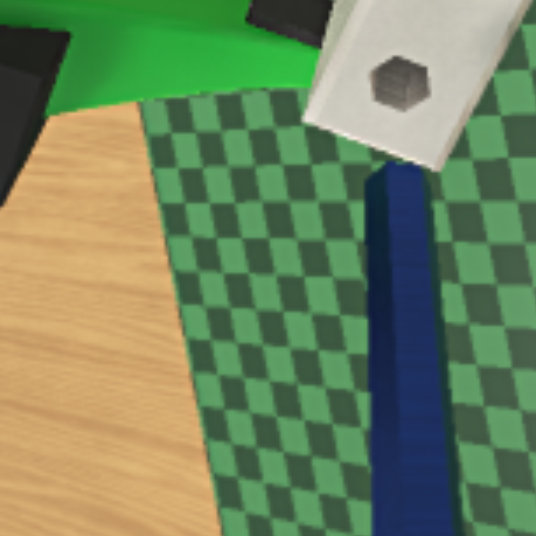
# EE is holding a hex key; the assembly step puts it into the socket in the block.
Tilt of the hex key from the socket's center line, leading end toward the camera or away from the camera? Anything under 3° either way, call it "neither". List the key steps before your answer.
If it were straight, the hex key would be seen about 38° from end-on
It's seen about 46° from end-on
Its back end leans 46 - 38 = 8° away from the camera, so its leading end points toward the camera
Answer: Toward

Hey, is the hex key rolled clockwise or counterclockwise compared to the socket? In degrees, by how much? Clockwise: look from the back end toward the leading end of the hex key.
Counterclockwise, 12°

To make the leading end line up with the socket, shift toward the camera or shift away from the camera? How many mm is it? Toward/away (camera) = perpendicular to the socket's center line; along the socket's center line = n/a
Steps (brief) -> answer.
Leading end at [397, 181], socket at [400, 84]
Gap along the axis ≈ 9.3 mm
Pushed straight in, it lands at [404, 119]
Its miss has a component of 34.7 px away from the camera
Scale that way ≈ 8.95 px/mm
Offset = 34.7 / 8.95 = 3.9 mm
Answer: Toward, 3.9 mm

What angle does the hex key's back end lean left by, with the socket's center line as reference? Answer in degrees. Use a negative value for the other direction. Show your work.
Leading end at [397, 181]
20 mm back along its center line: [410, 392]
If it were straight, that would be at [376, 363]
The difference has a component of 37.2 px right
At about 14.25 px/mm, that's 37.2 / 14.25 = 2.6 mm
Its back end leans asin(2.6 / 20) = 7° that way, so its leading end points left
Answer: -7

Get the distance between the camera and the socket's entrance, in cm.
9.9 cm

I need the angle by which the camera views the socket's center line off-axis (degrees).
33°

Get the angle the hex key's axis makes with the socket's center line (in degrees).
11°
